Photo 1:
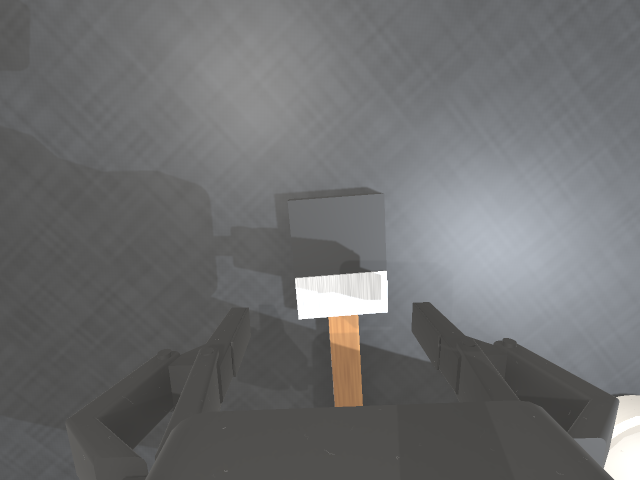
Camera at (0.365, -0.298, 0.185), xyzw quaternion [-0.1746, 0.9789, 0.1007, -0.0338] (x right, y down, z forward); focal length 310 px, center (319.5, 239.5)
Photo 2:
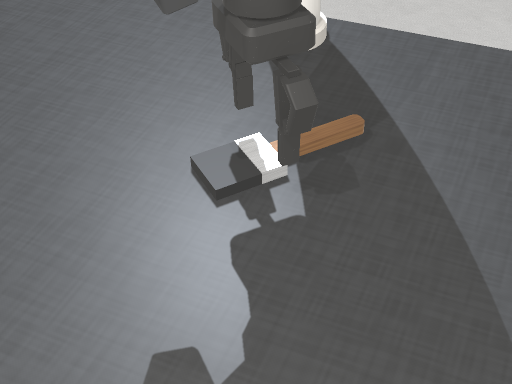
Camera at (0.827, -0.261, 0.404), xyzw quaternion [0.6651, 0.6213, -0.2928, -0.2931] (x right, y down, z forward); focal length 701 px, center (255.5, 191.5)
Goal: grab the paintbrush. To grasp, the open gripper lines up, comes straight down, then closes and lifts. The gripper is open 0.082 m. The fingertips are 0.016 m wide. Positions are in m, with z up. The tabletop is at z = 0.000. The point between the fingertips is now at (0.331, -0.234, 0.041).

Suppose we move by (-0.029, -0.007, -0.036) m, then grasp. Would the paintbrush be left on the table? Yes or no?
Yes

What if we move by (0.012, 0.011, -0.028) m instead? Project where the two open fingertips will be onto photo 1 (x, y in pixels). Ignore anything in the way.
(234, 309) and (371, 305)

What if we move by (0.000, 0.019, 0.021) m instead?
(228, 379) and (410, 373)
